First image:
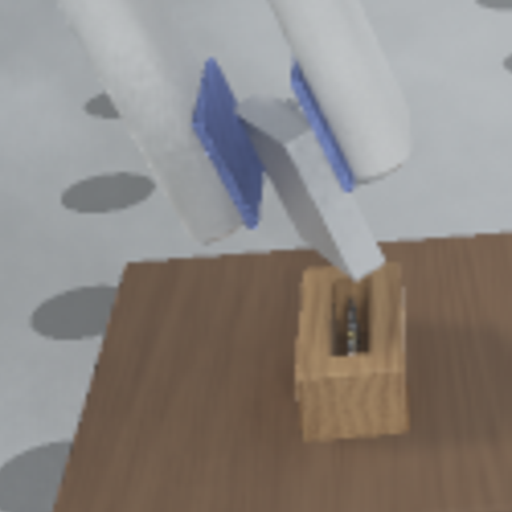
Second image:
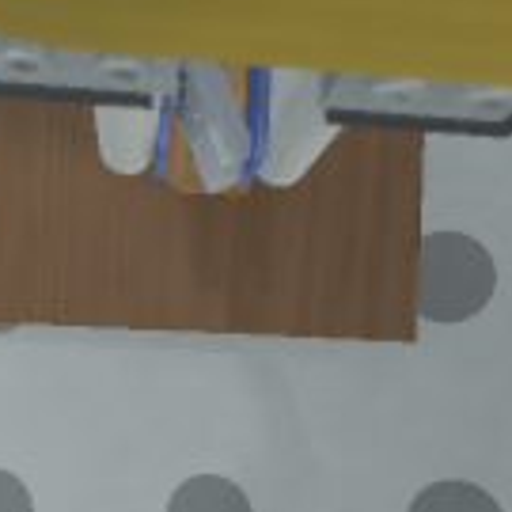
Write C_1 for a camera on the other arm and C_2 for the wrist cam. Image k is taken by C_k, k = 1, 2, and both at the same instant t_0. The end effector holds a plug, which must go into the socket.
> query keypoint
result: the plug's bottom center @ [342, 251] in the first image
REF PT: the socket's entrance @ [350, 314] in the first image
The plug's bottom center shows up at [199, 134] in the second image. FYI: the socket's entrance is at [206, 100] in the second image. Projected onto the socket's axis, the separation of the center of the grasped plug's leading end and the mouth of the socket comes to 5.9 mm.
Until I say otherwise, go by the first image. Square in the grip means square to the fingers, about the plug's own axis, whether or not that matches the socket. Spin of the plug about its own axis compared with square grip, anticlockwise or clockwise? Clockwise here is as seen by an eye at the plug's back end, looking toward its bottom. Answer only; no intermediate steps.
anticlockwise
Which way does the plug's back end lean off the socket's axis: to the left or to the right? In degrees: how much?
left, 19°
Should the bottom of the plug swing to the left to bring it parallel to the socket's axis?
yes
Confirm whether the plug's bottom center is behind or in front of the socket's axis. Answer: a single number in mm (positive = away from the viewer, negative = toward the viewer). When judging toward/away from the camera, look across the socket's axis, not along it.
7.9
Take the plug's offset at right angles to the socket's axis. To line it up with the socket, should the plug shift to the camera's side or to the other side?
the camera's side
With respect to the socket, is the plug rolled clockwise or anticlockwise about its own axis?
anticlockwise
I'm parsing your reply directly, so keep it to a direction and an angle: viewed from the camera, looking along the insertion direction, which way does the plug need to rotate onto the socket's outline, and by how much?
clockwise 25°
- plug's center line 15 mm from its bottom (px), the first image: [297, 163]
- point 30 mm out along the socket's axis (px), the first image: [329, 114]
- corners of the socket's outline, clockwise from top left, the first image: [332, 279], [370, 276], [370, 353], [329, 356]
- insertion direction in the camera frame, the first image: [0.04, 0.89, 0.45]
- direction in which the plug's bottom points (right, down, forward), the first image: [0.35, 0.81, 0.47]
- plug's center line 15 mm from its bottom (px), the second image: [207, 106]
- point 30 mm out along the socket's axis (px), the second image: [157, 35]
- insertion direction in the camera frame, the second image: [0.25, 0.09, 0.96]
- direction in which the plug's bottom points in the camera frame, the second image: [-0.07, 0.10, 0.99]
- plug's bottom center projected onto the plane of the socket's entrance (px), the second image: [207, 143]
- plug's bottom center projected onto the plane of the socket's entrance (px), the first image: [346, 287]
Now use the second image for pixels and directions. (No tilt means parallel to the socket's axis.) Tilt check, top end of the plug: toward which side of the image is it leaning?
Right
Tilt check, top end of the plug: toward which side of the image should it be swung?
Left
